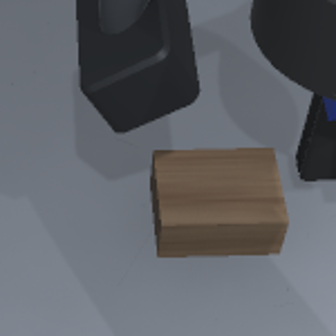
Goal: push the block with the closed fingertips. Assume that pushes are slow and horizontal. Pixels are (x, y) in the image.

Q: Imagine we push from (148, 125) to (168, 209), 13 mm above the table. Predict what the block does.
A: It slides, and turns counterclockwise by about 45° (seen from above).
